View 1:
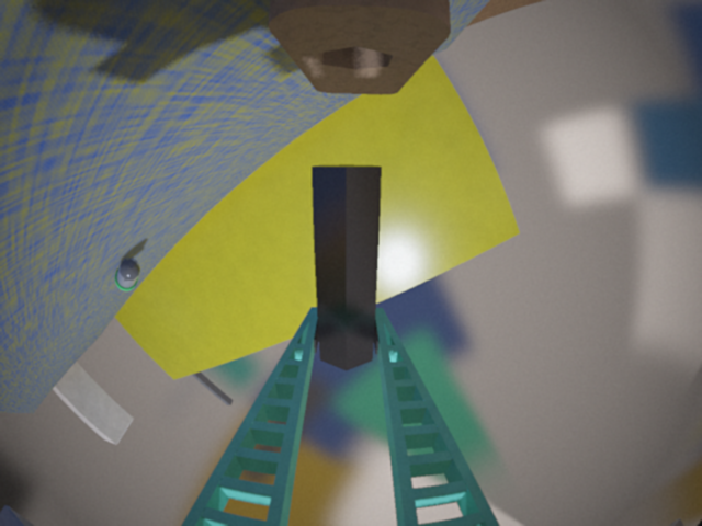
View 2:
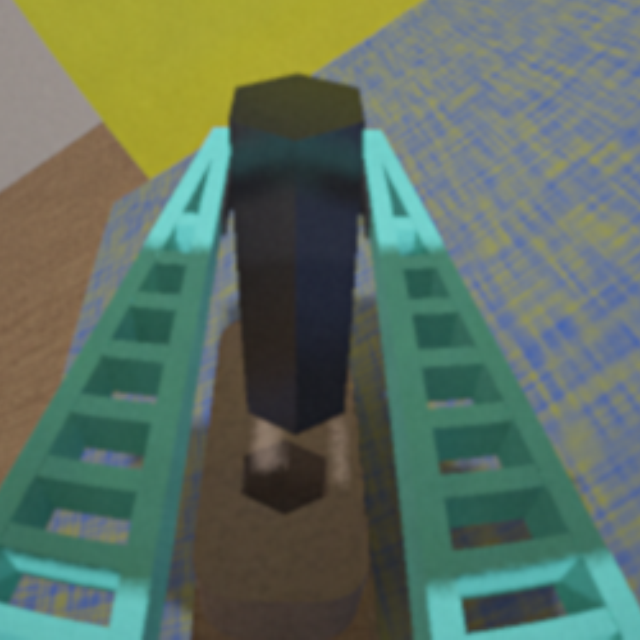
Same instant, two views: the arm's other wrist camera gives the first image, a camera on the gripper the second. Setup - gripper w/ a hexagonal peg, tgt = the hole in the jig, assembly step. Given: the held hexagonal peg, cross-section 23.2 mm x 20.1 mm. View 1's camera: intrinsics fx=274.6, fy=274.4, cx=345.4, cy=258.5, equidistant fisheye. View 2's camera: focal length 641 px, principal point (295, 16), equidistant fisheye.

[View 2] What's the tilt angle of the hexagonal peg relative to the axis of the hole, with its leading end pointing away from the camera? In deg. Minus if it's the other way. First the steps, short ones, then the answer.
If it were straight, the hexagonal peg would be seen about 40° from end-on
It's seen about 38° from end-on
Its back end leans 40 - 38 = 2° closer to the camera, so its leading end points farther from the camera
Answer: 2
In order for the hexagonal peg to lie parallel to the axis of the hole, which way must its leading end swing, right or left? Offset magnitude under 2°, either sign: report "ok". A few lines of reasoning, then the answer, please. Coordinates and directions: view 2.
Leading end at (296, 393)
50 mm back along its center line: (296, 209)
If it were straight, that would be at (304, 202)
The difference has a component of 7.2 px left
At about 5.95 px/mm, that's 7.2 / 5.95 = 1.2 mm
Its back end leans asin(1.2 / 50) = 1° that way, so its leading end points right
Answer: ok
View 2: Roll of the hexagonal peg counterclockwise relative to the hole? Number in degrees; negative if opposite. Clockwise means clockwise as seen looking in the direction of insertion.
-1
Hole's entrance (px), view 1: (355, 59)
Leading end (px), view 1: (346, 165)
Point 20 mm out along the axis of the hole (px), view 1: (353, 121)
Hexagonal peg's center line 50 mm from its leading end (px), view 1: (346, 309)
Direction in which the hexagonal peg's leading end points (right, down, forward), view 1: [0.00, -0.93, -0.36]
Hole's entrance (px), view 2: (285, 475)
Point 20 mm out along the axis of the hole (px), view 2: (286, 430)
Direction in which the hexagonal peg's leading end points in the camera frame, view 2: [0.00, 0.95, 0.32]
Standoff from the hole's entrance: 33.7 mm
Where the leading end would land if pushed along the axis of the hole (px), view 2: (292, 475)
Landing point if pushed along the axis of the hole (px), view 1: (349, 59)
